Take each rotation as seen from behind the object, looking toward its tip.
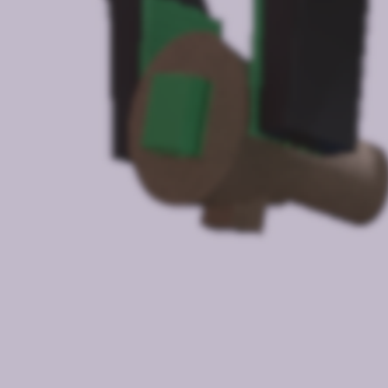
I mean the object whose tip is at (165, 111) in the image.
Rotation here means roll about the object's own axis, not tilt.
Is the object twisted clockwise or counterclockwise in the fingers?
Counterclockwise

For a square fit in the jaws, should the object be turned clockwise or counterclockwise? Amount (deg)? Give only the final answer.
10° clockwise
